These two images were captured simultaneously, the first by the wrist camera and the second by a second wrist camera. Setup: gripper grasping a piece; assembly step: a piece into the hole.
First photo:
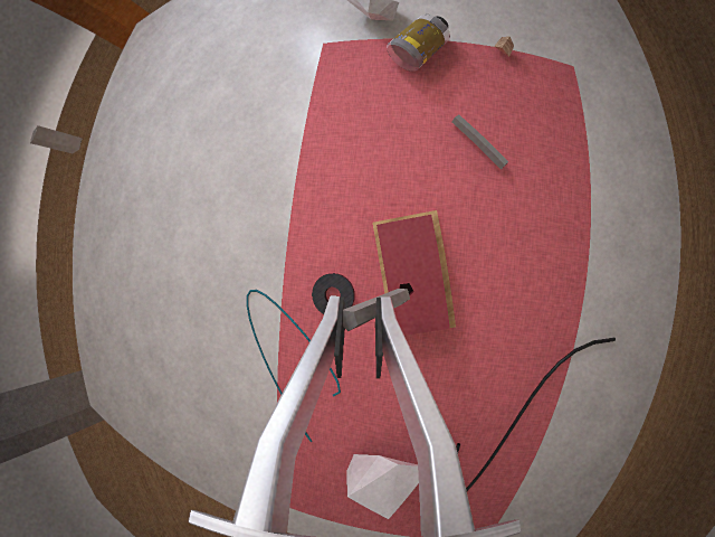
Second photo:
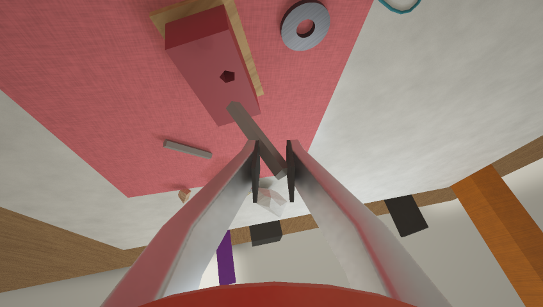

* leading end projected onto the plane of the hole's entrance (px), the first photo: (405, 290)
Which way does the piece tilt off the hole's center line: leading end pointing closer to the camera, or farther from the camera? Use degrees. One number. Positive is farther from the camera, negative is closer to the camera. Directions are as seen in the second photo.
6
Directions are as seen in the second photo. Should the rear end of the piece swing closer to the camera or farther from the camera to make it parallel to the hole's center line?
farther
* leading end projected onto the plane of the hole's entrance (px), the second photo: (228, 76)
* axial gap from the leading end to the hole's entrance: 33.0 mm
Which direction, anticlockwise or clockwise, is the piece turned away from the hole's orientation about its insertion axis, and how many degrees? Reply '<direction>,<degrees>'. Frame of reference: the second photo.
clockwise,10
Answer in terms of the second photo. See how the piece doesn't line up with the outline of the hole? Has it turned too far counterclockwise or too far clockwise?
clockwise
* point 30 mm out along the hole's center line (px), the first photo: (403, 294)
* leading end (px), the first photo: (402, 295)
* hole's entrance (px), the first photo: (405, 290)
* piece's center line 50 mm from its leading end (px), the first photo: (366, 312)
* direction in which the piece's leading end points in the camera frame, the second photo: [-0.52, -0.69, 0.50]
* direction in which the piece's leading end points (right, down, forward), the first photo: [0.54, -0.10, 0.84]
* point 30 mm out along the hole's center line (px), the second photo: (232, 104)
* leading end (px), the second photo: (233, 107)
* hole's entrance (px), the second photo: (227, 76)
